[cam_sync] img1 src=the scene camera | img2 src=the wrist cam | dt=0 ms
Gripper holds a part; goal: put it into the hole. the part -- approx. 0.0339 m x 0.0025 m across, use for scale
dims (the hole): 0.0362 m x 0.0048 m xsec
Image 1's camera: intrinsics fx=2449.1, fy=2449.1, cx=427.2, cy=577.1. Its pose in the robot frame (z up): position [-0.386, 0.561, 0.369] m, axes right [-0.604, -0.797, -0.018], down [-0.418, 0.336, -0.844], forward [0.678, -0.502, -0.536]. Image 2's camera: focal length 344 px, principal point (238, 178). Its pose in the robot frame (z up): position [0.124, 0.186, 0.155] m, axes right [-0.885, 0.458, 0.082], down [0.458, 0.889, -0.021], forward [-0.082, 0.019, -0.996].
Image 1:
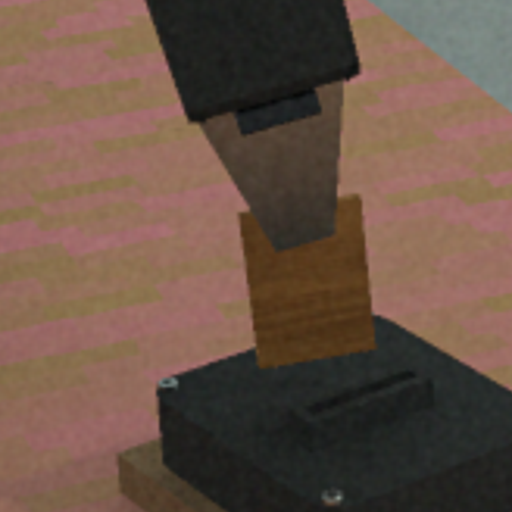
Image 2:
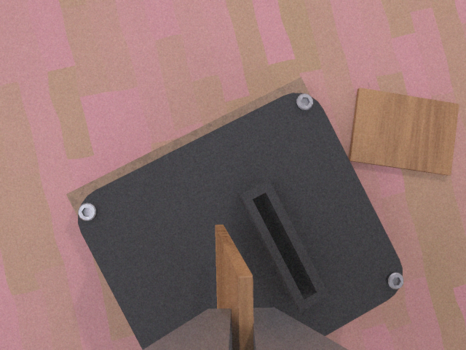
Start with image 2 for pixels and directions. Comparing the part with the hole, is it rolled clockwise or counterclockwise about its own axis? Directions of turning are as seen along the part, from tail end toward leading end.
clockwise
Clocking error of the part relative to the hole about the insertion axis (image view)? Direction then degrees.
CW 25.7 deg
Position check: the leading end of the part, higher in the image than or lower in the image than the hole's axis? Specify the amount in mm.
10 mm lower
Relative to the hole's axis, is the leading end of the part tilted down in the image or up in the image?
up
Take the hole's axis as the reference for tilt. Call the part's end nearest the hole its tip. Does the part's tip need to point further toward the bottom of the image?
Yes
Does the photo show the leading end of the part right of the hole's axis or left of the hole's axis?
left
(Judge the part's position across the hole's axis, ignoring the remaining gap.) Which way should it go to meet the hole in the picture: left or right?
Right
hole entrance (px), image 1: (361, 391)
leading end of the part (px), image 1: (317, 357)
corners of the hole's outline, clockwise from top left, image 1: (302, 408), (407, 369), (417, 375), (312, 414)
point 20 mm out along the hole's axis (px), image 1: (358, 327)
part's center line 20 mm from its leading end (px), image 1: (310, 296)
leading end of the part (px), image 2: (220, 278)
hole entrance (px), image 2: (284, 246)
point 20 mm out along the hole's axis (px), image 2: (301, 259)
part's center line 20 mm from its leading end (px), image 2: (227, 305)
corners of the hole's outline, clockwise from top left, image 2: (252, 199), (265, 192), (317, 292), (304, 299)
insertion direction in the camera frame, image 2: [-0.08, 0.02, 1.00]
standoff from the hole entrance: 1 mm
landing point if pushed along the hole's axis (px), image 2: (220, 277)
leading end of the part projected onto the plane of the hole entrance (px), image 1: (317, 361)
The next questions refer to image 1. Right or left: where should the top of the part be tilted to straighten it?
right
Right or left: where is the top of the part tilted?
left
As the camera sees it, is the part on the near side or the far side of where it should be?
the far side
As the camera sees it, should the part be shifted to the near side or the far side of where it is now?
the near side
